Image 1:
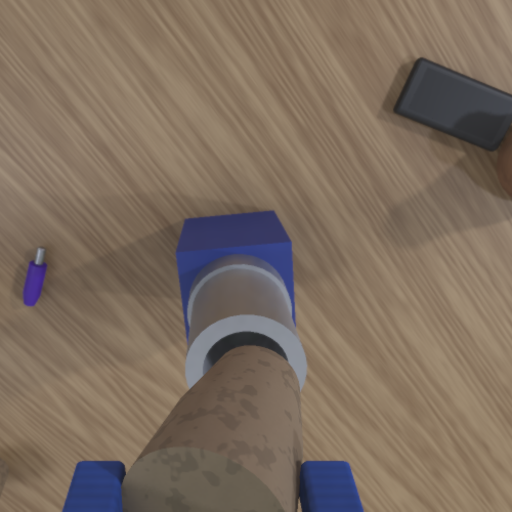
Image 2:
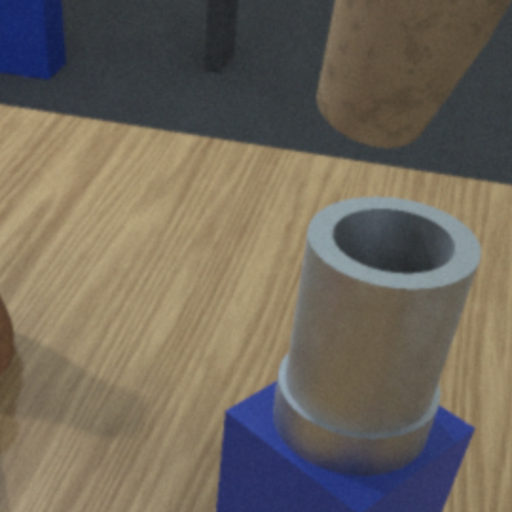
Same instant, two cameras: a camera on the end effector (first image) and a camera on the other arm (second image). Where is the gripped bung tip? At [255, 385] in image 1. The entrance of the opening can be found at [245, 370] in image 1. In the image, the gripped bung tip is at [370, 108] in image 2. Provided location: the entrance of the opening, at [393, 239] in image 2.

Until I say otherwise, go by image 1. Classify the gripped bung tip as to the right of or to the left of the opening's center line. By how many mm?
2 mm right
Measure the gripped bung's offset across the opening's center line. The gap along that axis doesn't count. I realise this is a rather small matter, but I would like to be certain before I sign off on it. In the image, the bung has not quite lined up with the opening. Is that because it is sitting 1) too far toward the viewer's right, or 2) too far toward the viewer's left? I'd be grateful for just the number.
1
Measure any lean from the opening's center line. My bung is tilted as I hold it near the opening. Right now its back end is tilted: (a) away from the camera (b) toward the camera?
b
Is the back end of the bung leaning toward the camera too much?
Yes
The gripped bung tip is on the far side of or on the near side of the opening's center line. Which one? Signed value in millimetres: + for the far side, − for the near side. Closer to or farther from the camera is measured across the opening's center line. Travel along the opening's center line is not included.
-18
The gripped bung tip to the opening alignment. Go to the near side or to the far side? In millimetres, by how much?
18 mm to the far side
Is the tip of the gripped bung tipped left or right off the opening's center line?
Right
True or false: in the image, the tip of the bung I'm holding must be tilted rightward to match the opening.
False
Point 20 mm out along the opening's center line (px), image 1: [249, 405]
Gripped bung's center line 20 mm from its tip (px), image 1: [237, 433]
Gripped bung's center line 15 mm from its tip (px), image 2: [399, 42]
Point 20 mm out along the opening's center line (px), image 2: [412, 162]
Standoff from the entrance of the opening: 37 mm
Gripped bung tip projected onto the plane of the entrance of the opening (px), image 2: [341, 261]
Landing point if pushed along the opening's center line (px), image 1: [246, 324]
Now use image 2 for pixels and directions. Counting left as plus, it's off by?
11 mm
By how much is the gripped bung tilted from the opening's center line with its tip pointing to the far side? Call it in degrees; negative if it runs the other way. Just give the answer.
11
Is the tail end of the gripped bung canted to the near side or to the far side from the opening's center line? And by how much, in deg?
11 degrees to the near side
